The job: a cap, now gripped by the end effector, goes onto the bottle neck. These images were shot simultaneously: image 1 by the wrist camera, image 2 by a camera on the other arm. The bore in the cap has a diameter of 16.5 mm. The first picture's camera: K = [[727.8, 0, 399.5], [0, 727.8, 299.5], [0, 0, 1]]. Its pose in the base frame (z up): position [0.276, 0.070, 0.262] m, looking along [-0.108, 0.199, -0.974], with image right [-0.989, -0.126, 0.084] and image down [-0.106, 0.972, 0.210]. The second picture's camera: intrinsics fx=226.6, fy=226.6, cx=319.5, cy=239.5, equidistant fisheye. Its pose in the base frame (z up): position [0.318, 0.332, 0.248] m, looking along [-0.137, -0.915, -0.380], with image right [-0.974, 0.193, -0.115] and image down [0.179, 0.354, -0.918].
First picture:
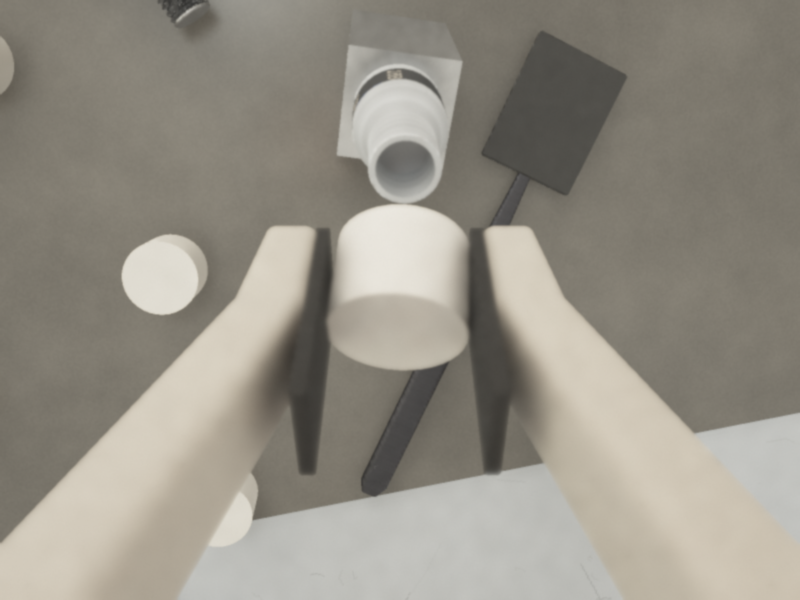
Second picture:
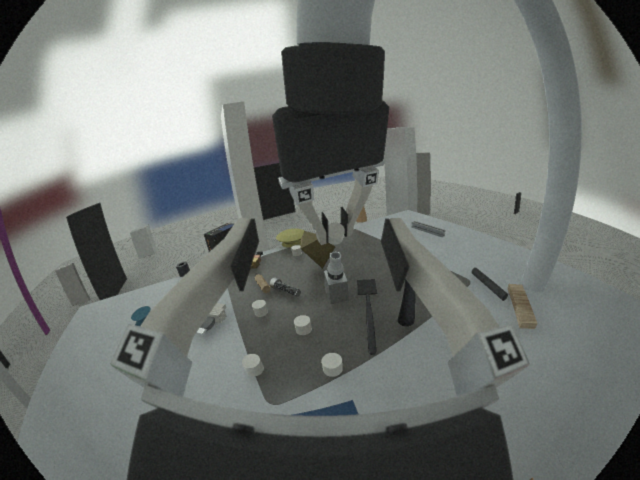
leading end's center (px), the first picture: [403, 248]
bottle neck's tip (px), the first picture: [405, 169]
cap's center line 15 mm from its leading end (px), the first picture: [397, 326]
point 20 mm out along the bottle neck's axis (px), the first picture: [410, 210]
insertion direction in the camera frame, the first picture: [-0.04, -0.51, 0.86]
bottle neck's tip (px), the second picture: [335, 255]
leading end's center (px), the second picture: [334, 236]
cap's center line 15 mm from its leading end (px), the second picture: [335, 231]
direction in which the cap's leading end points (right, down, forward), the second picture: [-0.01, 0.41, 0.91]
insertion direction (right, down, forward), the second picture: [0.05, 0.76, 0.65]
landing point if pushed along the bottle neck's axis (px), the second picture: [334, 256]
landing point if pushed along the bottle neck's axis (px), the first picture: [396, 173]

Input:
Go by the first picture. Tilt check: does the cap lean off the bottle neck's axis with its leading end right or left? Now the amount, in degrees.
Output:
right, 8.3 deg

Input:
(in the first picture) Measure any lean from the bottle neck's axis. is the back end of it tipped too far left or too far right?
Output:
left

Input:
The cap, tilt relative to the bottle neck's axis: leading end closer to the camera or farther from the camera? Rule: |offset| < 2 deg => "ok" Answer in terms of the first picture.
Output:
closer

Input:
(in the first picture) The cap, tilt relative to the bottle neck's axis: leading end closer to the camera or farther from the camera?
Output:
closer

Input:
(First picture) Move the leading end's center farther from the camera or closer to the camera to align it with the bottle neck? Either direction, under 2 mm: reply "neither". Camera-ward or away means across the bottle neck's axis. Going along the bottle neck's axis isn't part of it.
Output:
neither

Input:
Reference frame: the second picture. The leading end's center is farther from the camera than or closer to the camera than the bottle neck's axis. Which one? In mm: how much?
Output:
closer, 1.4 mm

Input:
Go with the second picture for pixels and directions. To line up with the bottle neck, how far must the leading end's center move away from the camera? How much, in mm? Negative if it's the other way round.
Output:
1.4

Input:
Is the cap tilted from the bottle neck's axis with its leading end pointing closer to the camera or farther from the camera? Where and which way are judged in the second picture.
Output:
farther

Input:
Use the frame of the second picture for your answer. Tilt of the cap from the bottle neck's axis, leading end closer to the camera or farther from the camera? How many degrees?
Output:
farther, 24.5 deg
